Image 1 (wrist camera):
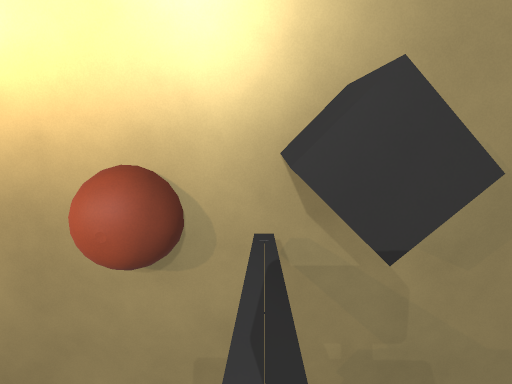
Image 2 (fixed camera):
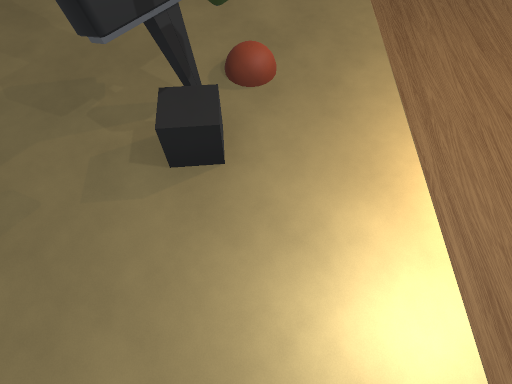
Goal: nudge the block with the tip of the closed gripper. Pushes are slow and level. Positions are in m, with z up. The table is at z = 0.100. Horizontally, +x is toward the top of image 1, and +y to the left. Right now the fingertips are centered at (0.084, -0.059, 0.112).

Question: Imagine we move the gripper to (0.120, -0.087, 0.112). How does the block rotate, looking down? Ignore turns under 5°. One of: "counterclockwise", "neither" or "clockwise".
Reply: clockwise

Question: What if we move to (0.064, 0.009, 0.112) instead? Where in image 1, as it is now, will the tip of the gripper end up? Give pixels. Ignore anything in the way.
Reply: (132, 274)
